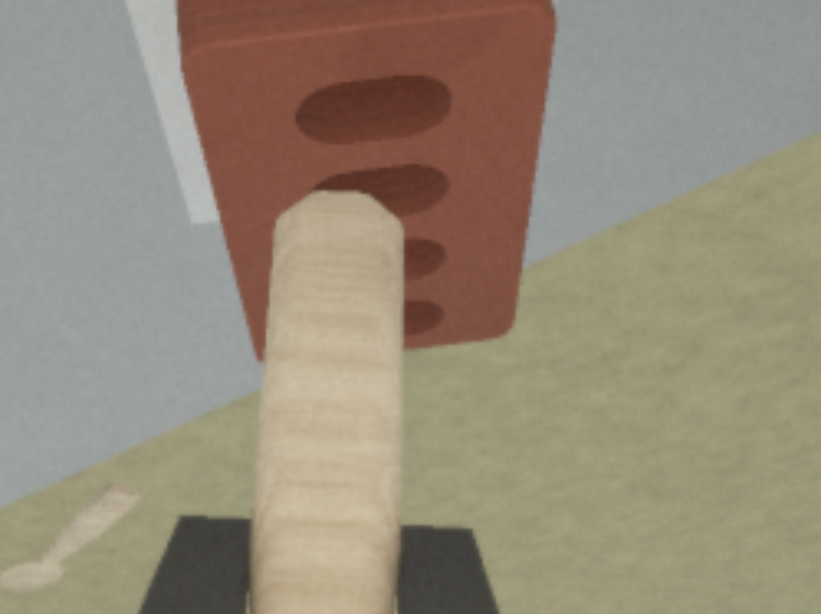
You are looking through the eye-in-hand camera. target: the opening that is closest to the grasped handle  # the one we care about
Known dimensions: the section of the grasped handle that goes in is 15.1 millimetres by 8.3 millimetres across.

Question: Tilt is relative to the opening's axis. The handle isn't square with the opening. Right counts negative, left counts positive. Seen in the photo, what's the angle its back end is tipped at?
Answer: 7°
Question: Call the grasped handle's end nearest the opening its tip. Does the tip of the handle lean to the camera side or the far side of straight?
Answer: It leans to the far side, by 13°.
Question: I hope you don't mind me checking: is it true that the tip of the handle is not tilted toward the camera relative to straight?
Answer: Yes
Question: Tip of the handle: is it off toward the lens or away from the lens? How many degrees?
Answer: Away from the lens, 13°
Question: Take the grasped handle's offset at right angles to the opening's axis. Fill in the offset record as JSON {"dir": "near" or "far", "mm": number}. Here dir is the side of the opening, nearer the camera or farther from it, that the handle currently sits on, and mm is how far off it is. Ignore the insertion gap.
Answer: {"dir": "near", "mm": 4}
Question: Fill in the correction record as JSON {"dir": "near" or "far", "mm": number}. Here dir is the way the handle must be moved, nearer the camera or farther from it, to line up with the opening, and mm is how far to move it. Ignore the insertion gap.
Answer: {"dir": "far", "mm": 4}
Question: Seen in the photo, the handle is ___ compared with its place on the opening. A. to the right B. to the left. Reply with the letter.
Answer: B
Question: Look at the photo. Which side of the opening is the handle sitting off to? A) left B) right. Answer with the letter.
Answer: A
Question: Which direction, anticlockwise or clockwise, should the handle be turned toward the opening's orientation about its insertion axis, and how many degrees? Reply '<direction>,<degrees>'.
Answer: anticlockwise,5
